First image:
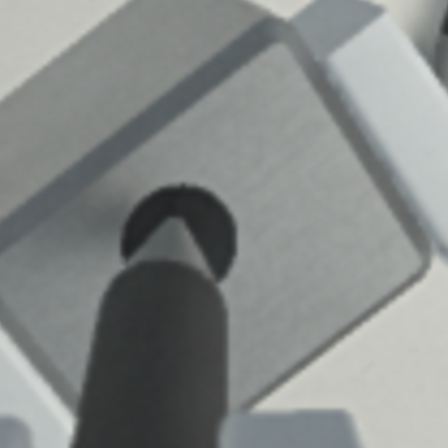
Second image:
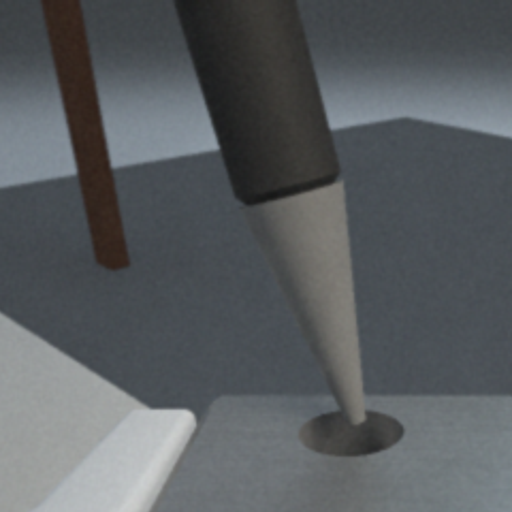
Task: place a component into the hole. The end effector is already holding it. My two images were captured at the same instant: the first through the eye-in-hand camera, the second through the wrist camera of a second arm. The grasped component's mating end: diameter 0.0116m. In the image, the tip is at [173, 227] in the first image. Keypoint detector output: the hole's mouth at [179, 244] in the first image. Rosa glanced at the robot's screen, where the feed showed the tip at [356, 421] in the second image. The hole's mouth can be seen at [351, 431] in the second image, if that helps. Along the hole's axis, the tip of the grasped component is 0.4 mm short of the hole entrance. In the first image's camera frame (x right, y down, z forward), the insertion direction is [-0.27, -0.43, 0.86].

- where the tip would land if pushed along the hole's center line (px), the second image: [356, 424]
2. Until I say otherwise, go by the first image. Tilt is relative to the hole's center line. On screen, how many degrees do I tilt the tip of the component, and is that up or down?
2°, down
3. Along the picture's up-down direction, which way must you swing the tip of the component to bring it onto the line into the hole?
Downward
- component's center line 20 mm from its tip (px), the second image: [308, 255]
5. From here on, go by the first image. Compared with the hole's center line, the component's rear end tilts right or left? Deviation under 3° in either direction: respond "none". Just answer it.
left
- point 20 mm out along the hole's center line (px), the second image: [342, 263]
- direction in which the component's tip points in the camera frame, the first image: [-0.02, -0.49, 0.87]
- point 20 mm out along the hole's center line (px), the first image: [226, 301]
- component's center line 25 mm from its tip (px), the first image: [164, 313]
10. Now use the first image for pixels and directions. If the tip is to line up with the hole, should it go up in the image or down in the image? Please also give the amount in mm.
down, 2 mm
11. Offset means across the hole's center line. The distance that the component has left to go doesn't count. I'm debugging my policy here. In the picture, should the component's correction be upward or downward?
Downward
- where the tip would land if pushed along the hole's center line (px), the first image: [173, 226]
